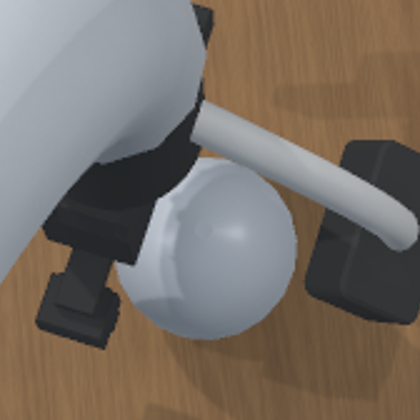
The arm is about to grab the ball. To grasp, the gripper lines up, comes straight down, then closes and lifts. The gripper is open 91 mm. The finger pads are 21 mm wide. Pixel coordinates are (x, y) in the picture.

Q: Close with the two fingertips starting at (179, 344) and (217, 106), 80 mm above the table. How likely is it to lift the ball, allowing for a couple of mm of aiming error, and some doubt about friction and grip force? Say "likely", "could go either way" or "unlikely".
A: unlikely
